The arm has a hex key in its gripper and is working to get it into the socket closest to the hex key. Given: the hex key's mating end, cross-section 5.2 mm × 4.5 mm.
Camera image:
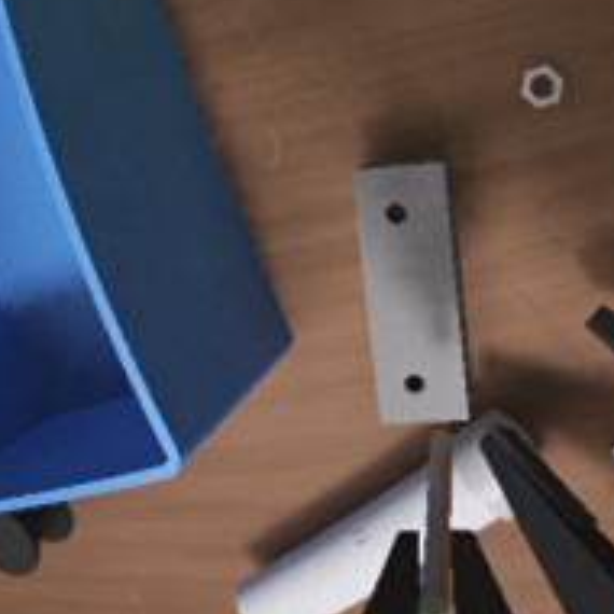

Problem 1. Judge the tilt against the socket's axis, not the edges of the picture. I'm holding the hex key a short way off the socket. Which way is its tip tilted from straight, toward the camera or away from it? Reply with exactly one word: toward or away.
toward
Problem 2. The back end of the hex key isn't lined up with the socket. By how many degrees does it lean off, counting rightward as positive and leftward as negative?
+6°
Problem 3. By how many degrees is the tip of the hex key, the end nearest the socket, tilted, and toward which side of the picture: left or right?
6° to the left
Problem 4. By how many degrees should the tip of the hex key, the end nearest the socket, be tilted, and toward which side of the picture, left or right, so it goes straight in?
6° to the right
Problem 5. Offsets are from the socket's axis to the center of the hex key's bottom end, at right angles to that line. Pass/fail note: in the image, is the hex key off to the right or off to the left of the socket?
Off to the right
